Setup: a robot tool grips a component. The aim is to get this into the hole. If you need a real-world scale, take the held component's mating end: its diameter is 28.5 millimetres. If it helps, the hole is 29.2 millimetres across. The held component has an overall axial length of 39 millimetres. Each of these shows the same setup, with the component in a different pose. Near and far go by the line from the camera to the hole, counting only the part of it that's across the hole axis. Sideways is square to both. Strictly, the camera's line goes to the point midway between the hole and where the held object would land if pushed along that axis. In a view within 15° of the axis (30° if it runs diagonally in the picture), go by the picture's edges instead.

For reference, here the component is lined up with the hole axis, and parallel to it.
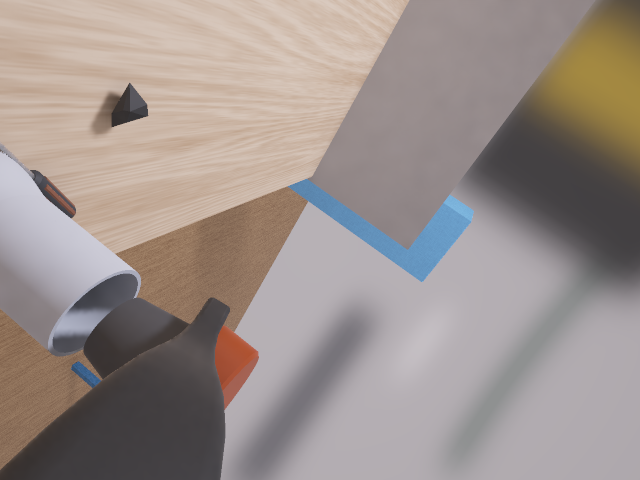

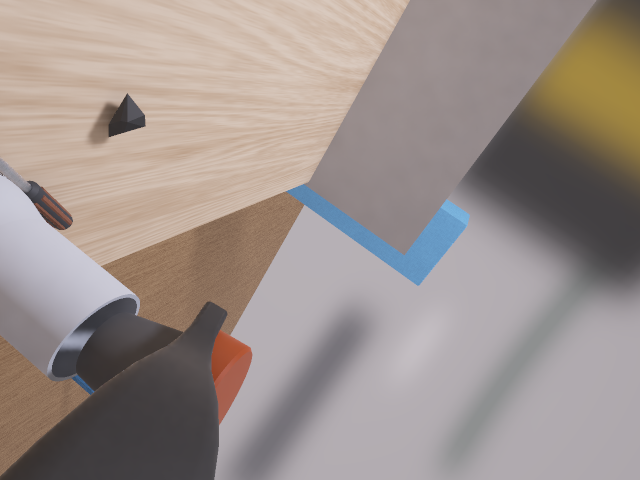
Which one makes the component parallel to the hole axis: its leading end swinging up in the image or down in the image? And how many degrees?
up, 7.4°
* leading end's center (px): (106, 344)
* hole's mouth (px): (97, 336)
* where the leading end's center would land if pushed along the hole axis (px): (97, 336)
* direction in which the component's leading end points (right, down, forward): [-0.88, -0.46, 0.15]

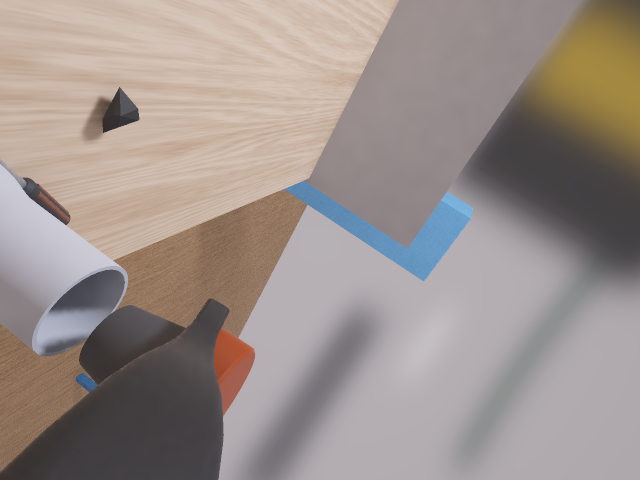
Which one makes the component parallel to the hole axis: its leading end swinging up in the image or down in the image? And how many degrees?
up, 2.5°
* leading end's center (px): (110, 336)
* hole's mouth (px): (84, 310)
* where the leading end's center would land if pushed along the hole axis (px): (87, 317)
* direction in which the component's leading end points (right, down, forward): [-0.85, -0.51, 0.16]
